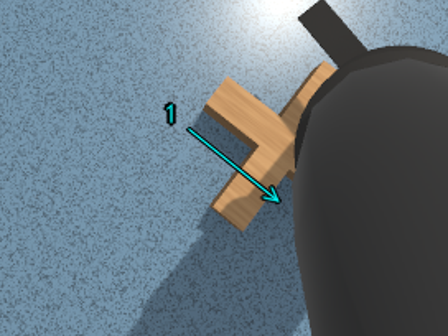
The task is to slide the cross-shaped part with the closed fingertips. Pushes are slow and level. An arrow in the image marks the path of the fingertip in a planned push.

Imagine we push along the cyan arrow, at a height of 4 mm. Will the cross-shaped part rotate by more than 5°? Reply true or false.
true
